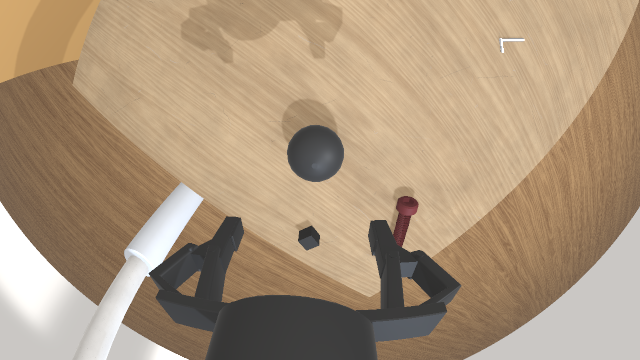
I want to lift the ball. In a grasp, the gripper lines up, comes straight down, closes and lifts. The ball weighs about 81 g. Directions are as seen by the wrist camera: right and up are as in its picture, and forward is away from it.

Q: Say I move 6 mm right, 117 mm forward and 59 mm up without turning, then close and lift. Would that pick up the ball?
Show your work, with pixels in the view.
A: Open fingertips: (280, 153) and (353, 154)
Their height above the table: 33 mm
Way in: clear.
The fingers overlap it by 31 mm from their tips.
Width at the pads: 63 mm
Once gripped, the pads press on it head-on.
Weight: about 81 g
Center of mass: (315, 153), 0 mm horizontally from the middle of where it's gripped
The pads can hold that.
Answer: Yes
